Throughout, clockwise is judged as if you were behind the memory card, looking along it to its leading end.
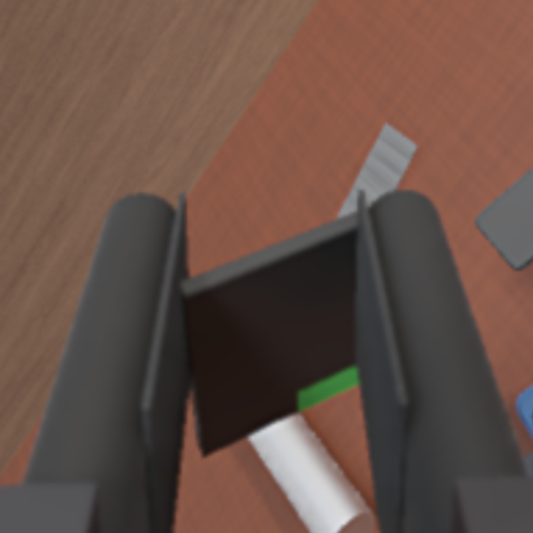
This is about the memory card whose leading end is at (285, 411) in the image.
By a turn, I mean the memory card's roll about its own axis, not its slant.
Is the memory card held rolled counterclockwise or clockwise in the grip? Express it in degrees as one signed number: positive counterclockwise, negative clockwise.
25
